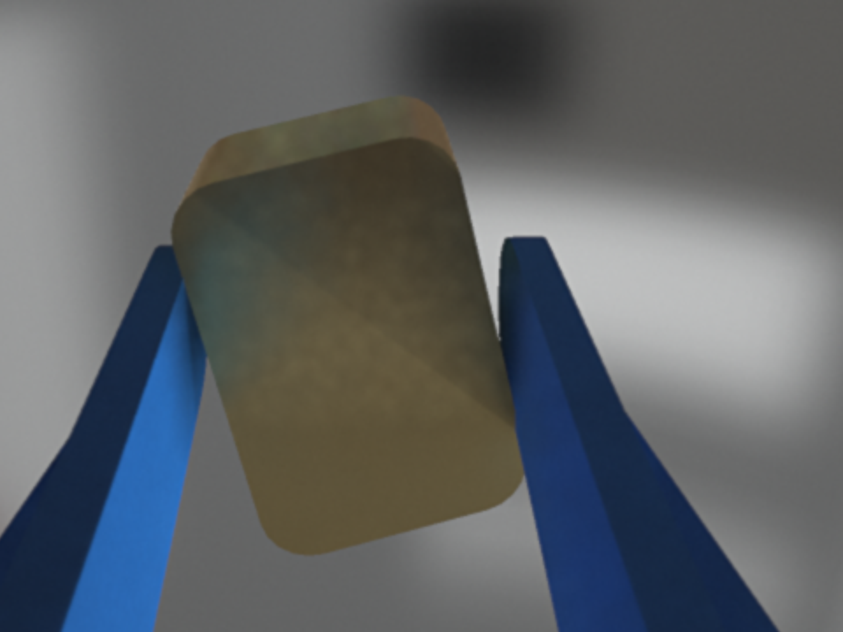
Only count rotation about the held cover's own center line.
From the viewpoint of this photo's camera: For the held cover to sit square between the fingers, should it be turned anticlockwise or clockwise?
clockwise
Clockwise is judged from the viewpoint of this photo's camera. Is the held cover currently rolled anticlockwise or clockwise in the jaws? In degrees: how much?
13° anticlockwise
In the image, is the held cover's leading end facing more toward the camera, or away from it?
away
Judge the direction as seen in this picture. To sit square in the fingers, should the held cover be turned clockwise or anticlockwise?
clockwise
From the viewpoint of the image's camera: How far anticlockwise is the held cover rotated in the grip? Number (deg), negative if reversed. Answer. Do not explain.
13
